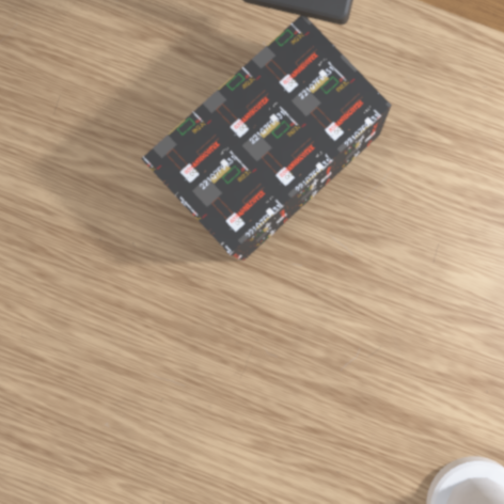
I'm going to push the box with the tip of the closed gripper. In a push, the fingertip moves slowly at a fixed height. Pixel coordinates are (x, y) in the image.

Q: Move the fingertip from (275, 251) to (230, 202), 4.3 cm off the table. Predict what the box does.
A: It slides, and turns clockwise by about 20° (seen from above).
